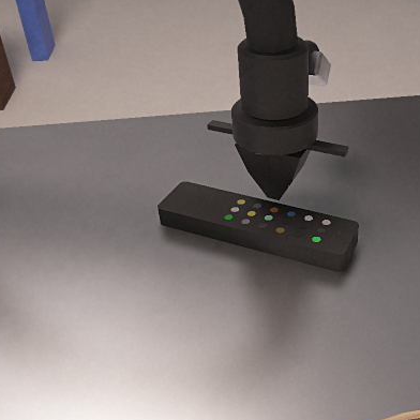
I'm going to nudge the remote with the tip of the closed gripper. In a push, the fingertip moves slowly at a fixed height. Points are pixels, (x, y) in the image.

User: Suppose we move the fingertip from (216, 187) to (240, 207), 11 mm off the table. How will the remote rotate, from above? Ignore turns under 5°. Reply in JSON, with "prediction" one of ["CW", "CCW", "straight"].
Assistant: {"prediction": "CCW"}
